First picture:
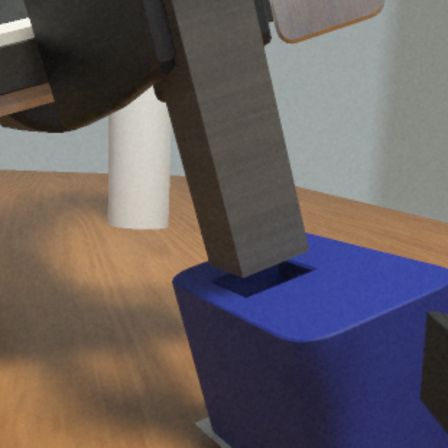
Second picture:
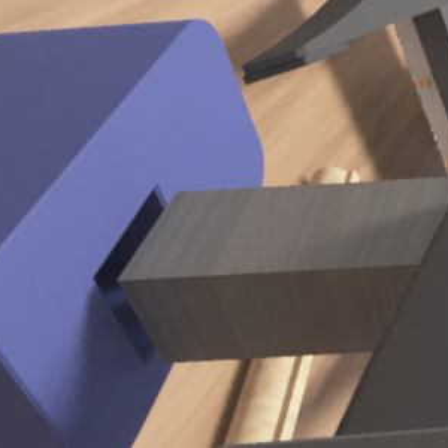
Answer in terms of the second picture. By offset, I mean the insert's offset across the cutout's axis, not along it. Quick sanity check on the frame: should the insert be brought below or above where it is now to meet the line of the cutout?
Above
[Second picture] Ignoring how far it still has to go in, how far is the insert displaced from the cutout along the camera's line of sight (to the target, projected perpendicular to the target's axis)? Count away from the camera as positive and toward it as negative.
-1.7 mm
